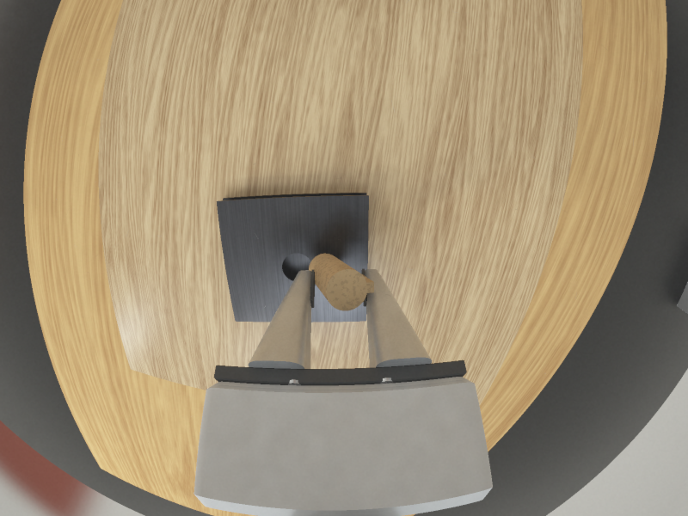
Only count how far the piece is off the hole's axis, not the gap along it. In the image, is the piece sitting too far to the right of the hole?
Yes
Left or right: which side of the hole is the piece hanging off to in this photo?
right
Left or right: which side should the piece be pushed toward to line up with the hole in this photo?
left
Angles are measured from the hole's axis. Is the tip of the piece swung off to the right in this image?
No.
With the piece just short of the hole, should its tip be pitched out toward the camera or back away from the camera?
Out toward the camera
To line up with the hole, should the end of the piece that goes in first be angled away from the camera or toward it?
toward
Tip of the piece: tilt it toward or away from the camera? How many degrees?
Toward, 14°
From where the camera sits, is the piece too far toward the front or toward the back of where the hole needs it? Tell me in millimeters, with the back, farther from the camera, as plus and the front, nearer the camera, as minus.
-7 mm
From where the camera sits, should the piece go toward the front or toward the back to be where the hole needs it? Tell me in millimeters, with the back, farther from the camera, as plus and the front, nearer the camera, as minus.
+7 mm
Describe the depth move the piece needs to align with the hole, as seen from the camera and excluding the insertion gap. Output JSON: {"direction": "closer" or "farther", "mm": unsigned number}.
{"direction": "farther", "mm": 7}
